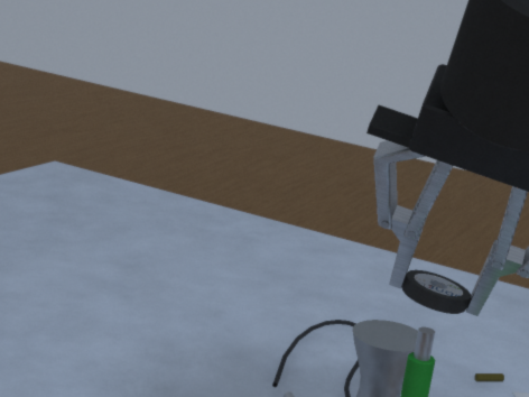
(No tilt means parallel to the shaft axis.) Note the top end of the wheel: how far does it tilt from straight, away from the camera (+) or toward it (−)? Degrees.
2°
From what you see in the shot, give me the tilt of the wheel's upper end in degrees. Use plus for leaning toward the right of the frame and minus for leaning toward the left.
9°
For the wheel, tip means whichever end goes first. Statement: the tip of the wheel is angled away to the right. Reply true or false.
false
